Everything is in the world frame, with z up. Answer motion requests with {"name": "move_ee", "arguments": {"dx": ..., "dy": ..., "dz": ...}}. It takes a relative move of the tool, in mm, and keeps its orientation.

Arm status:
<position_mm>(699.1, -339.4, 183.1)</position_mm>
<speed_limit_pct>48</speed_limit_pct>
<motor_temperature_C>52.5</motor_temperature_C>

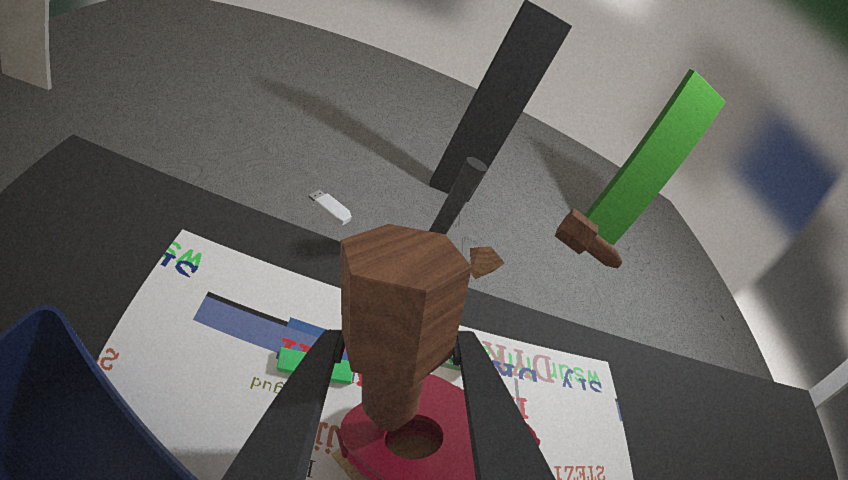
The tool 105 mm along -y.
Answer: {"name": "move_ee", "arguments": {"dx": 0.0, "dy": -105.0, "dz": 0.0}}
